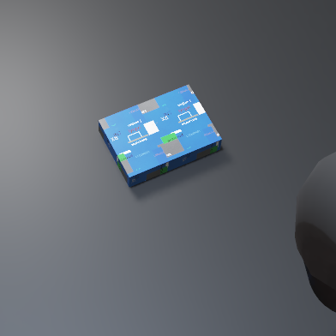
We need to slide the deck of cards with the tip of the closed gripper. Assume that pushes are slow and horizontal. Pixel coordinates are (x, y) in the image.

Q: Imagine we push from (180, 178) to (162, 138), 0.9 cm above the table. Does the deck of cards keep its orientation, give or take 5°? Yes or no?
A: Yes

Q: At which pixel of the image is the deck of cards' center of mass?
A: (159, 135)

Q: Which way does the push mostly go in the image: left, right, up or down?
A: up
